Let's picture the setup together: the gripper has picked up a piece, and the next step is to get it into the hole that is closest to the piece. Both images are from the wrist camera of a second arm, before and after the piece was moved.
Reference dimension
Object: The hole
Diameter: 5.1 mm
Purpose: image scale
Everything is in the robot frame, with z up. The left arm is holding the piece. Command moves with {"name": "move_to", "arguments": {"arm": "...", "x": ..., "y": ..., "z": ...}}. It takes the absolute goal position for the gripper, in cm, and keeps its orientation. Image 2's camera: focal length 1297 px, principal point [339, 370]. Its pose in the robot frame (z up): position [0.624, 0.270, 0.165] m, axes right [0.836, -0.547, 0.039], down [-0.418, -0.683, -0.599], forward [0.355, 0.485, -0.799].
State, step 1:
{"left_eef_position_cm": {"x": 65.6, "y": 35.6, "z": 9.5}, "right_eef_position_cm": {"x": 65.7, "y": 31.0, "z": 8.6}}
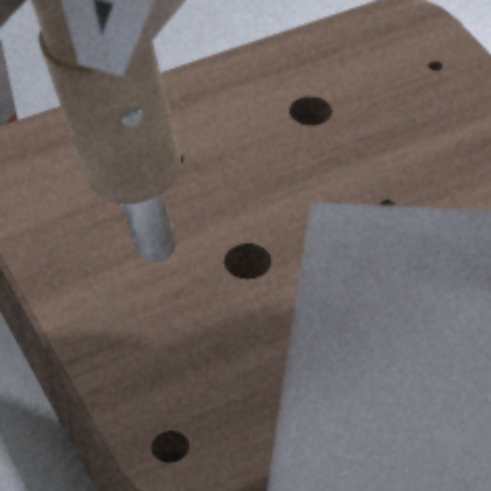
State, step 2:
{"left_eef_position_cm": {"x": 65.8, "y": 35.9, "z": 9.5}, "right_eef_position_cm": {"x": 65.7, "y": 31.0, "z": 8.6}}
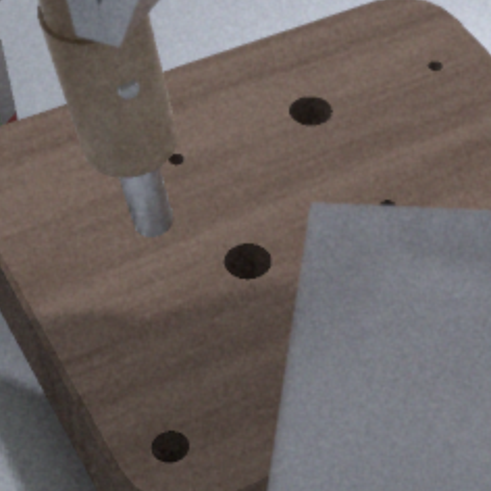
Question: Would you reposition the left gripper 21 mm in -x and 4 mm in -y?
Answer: {"name": "move_to", "arguments": {"arm": "left", "x": 63.7, "y": 35.5, "z": 9.5}}
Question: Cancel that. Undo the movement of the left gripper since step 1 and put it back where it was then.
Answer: {"name": "move_to", "arguments": {"arm": "left", "x": 65.6, "y": 35.6, "z": 9.5}}
